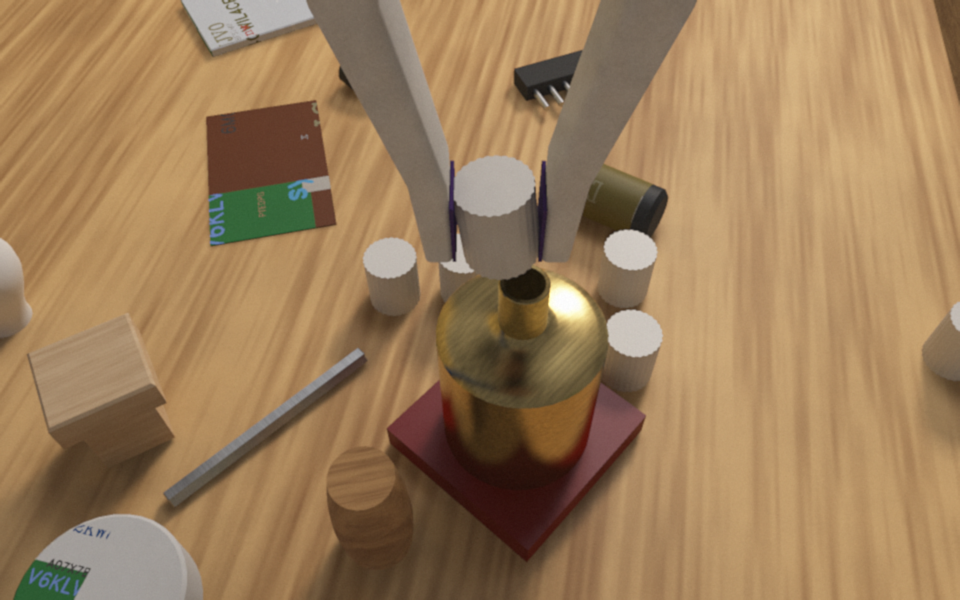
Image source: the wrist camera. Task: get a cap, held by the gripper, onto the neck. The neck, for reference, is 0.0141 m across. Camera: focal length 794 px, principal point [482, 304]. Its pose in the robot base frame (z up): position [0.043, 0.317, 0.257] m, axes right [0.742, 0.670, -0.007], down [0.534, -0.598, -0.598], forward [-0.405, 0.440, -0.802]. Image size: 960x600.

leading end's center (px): [502, 249]
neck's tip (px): [524, 283]
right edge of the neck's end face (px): [551, 284]
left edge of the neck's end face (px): [498, 282]
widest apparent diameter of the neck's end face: 52 px
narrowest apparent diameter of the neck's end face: 41 px
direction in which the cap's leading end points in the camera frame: [0.11, 0.59, 0.80]
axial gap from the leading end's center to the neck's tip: 8.0 mm
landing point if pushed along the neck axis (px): [501, 268]
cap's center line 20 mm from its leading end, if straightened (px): [503, 195]
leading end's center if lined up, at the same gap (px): [525, 264]

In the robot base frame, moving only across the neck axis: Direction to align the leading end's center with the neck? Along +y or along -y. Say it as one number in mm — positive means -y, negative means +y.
-0.3

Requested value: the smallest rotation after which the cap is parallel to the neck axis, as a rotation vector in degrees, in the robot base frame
[-4, 4, 0]

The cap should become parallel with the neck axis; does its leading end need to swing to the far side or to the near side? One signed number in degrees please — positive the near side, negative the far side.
+0.9

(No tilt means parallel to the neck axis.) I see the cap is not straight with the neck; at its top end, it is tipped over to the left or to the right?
It is tipped to the left.

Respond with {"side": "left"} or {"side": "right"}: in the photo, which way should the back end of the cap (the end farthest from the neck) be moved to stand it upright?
{"side": "right"}

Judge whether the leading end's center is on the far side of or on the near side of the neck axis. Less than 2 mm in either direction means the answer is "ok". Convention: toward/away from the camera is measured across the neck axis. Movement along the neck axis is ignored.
far side

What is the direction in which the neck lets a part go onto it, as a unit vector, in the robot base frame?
[0.00, 0.00, -1.00]
